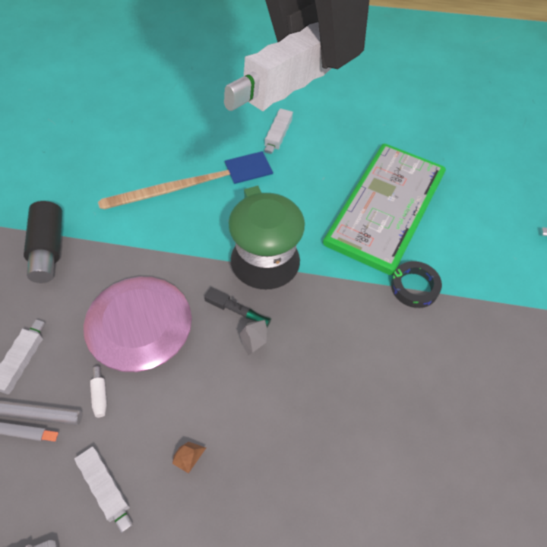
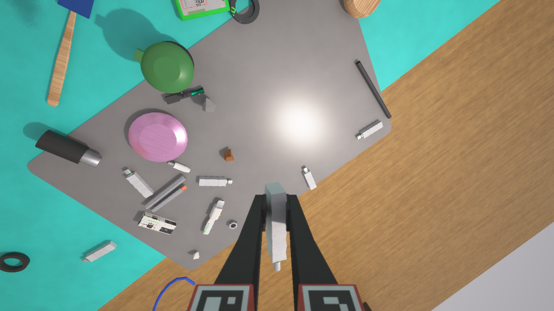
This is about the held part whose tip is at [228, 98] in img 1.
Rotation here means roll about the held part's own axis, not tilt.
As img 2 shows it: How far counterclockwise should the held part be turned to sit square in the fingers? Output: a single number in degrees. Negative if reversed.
-17.3
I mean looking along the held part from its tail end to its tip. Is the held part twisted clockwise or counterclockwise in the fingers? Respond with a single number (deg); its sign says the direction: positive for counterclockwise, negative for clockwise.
17.3
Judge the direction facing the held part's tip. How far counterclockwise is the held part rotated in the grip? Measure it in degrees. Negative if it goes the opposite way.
-17.3
